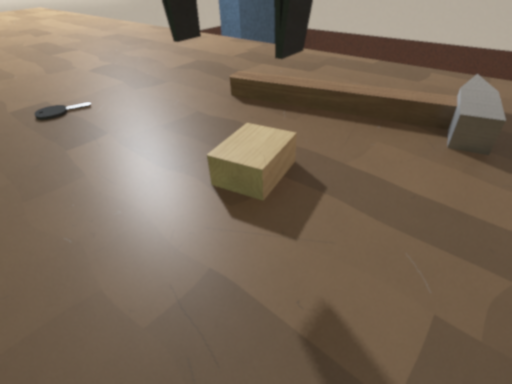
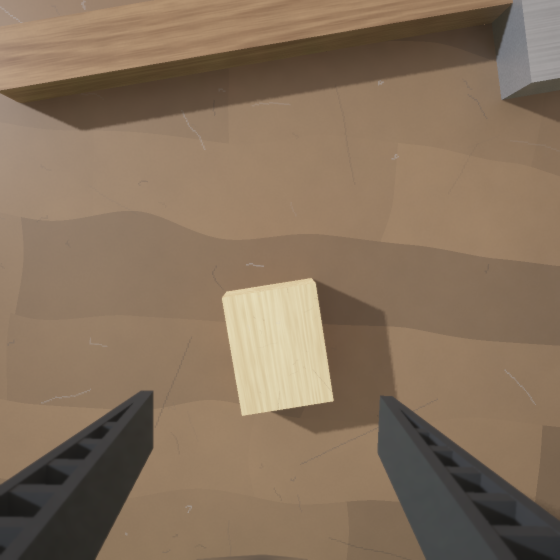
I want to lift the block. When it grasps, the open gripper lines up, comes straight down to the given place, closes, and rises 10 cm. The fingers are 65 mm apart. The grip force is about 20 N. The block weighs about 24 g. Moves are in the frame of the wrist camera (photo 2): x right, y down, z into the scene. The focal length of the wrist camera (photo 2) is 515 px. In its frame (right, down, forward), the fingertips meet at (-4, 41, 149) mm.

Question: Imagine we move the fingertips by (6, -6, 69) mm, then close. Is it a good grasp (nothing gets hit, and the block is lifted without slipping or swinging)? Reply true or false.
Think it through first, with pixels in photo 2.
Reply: Open fingertips: (207, 361) and (361, 364)
Their height above the table: 10 mm
Way in: clear.
The fingers overlap it by 12 mm from their tips.
Width at the pads: 40 mm
Once gripped, the pads press on it about 10° from head-on.
Weight: about 24 g
Center of mass: (278, 344), 8 mm horizontally from the middle of where it's gripped
The pads can hold that.
Answer: true
